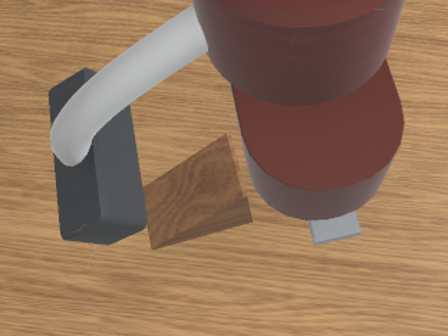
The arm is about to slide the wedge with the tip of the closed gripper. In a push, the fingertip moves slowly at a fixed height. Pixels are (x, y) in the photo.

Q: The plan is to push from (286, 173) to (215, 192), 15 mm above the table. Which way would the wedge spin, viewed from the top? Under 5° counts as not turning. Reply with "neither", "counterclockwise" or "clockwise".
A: neither
